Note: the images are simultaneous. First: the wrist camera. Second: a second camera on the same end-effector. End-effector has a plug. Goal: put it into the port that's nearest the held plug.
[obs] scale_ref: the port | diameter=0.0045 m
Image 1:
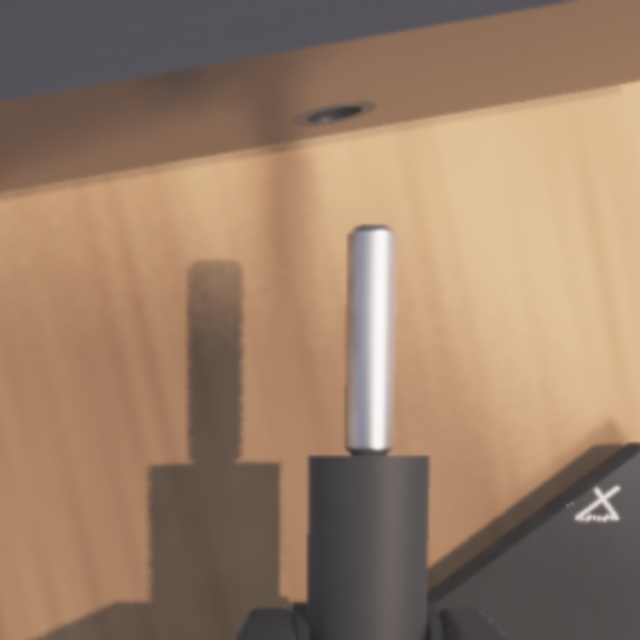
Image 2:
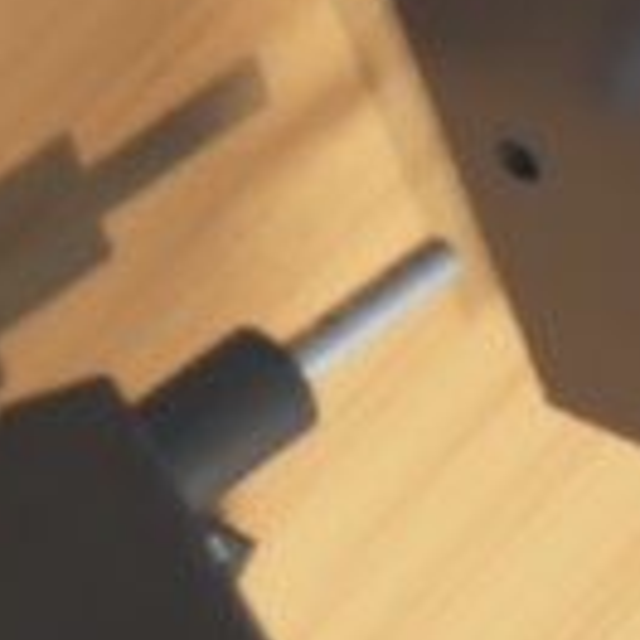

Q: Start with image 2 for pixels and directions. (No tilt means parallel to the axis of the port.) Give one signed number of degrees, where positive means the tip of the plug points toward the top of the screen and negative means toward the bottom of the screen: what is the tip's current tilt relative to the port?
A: -7

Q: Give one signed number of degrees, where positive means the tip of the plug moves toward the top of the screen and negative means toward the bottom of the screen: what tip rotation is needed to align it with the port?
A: 7

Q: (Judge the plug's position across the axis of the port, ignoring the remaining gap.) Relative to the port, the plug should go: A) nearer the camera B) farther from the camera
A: A

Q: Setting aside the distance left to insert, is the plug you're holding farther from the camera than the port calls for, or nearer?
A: Farther

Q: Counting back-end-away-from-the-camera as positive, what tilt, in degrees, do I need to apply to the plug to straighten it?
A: 7 degrees

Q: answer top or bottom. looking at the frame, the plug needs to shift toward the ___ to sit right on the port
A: top

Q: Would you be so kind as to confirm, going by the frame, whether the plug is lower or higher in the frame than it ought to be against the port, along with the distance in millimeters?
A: Lower, 1 mm
